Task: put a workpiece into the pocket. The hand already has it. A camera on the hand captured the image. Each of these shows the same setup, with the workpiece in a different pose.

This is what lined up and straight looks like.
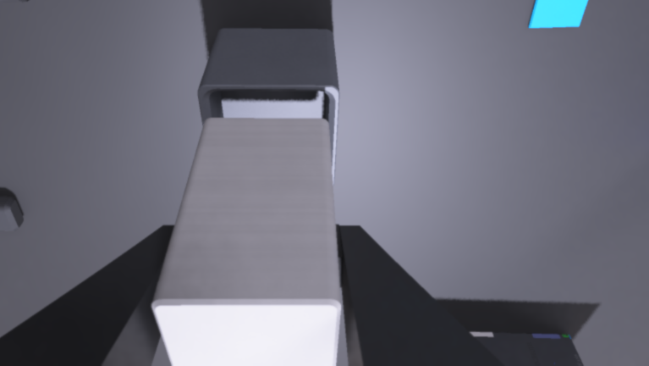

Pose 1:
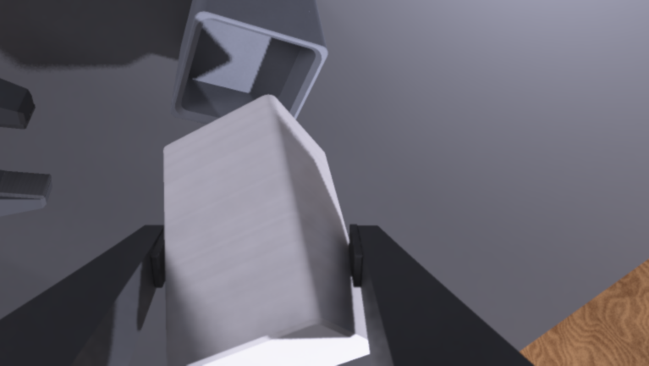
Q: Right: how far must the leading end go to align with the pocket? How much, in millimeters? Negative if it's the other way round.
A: -0.6

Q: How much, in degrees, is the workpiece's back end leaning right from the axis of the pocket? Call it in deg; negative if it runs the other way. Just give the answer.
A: 6

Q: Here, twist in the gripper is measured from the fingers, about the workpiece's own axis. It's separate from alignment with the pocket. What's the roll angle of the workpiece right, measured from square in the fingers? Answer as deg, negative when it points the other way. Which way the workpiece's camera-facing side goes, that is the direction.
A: -27

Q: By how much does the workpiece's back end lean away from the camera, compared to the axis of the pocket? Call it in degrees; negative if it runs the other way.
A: 7

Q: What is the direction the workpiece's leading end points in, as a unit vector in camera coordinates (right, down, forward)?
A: [-0.20, -0.77, 0.61]

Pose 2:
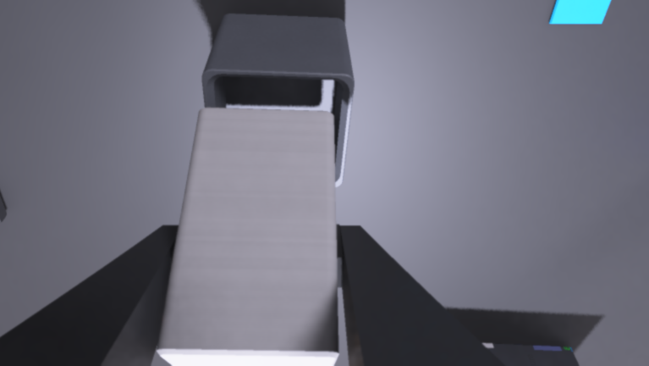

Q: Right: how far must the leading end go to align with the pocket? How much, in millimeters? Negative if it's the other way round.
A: 2.8

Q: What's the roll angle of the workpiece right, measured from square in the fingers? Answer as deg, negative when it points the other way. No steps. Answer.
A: 1

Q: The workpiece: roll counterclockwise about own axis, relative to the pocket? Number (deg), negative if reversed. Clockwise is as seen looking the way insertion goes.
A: 1

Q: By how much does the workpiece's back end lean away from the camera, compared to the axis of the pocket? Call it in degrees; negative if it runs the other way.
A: 19

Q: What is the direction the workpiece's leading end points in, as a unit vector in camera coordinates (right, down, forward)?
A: [0.01, -0.83, 0.56]

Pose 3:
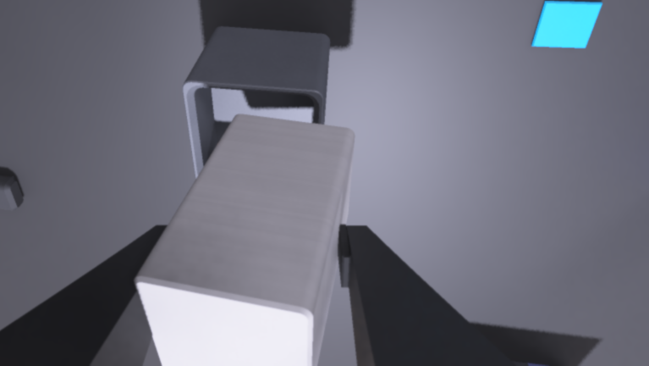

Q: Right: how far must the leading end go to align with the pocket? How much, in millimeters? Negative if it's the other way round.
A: -15.4

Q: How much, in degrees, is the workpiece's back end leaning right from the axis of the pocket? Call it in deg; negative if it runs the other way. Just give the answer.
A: -7

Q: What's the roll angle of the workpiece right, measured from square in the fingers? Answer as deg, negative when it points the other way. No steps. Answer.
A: 0

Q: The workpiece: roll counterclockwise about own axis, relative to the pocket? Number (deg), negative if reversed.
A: 2

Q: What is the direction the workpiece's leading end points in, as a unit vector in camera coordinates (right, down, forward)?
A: [0.20, -0.58, 0.79]

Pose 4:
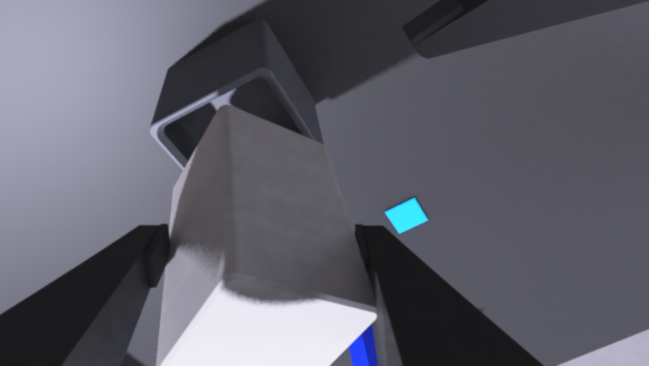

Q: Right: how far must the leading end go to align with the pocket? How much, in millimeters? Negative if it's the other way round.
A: -2.5

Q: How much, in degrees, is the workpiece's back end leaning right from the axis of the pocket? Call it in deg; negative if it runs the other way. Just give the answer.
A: 3

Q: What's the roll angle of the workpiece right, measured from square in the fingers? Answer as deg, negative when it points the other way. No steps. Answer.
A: 31

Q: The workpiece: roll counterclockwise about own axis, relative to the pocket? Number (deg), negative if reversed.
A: 31

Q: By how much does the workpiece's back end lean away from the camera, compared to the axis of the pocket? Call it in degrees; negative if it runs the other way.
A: 0

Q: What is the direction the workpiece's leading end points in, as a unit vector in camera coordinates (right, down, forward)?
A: [-0.17, -0.57, 0.80]

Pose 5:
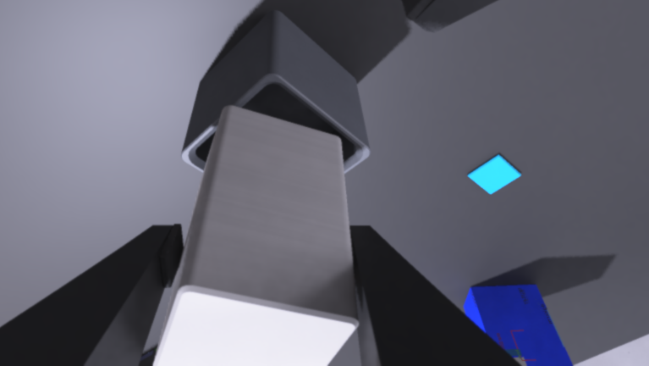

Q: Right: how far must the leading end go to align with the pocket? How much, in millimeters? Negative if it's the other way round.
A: 2.9

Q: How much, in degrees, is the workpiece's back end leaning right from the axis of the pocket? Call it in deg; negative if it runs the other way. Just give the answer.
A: -2

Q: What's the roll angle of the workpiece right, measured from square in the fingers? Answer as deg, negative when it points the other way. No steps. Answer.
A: 20

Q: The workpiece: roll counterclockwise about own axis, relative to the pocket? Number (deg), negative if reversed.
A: 25

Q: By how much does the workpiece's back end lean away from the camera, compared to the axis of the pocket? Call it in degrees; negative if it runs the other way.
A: -2

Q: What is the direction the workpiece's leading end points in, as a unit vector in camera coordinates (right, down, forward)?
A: [-0.01, -0.61, 0.79]

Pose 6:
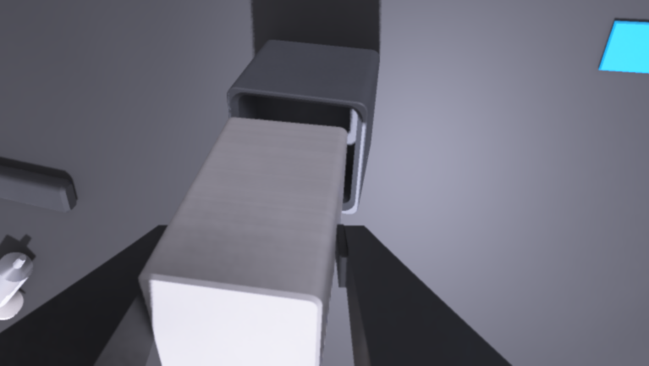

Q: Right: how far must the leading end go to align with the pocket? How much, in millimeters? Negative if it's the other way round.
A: 0.5

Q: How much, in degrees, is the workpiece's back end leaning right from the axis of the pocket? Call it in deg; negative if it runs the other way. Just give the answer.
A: 4

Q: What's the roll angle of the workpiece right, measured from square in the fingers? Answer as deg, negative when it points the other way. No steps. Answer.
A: 0

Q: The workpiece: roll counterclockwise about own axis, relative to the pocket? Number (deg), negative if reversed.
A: 0

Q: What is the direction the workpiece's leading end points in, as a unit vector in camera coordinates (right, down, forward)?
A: [0.14, -0.55, 0.82]

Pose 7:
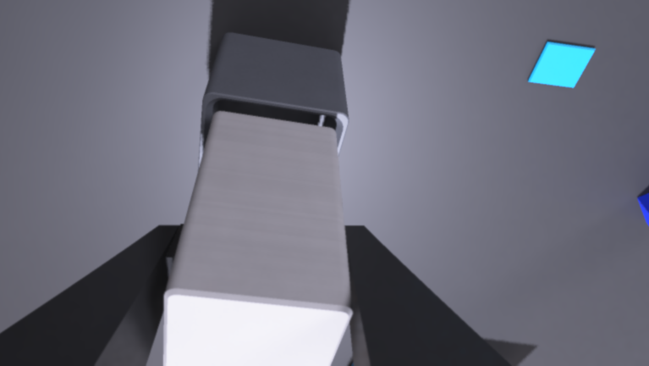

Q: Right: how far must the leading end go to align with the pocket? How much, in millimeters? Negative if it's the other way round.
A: -0.1

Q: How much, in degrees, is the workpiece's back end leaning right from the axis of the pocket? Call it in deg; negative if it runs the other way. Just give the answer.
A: 0

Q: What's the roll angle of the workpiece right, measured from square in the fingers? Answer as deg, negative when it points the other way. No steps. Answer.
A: 10

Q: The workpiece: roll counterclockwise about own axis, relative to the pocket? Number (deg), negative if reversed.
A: 0

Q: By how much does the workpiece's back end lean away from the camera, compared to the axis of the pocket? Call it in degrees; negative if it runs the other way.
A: -1

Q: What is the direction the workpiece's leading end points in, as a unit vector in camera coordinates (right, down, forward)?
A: [-0.01, -0.60, 0.80]
